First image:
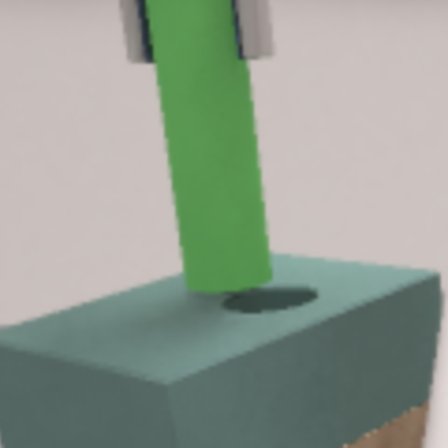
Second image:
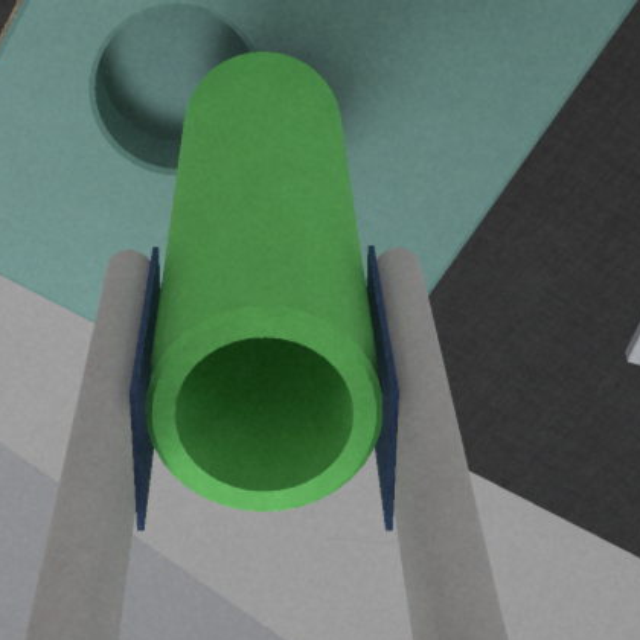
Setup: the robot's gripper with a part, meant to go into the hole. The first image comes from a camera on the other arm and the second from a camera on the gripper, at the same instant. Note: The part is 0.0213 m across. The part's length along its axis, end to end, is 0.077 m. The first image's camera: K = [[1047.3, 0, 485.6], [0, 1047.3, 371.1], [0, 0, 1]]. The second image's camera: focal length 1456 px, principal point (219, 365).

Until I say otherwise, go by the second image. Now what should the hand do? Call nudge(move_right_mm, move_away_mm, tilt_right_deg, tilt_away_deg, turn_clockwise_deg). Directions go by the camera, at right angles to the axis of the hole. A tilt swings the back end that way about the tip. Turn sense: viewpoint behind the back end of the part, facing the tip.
nudge(-11.5, -4.2, 2, -1, 0)
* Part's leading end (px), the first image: (229, 281)
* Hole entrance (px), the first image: (272, 298)
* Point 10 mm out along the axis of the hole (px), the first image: (266, 258)
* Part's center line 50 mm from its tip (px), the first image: (203, 74)
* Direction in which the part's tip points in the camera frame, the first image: [0.04, 0.95, 0.32]
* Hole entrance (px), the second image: (177, 91)
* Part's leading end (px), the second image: (262, 128)
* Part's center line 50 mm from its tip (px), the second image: (263, 288)
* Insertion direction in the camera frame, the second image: [0.00, -0.46, 0.89]
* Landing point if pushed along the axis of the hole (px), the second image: (261, 120)
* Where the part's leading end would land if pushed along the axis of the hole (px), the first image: (232, 296)
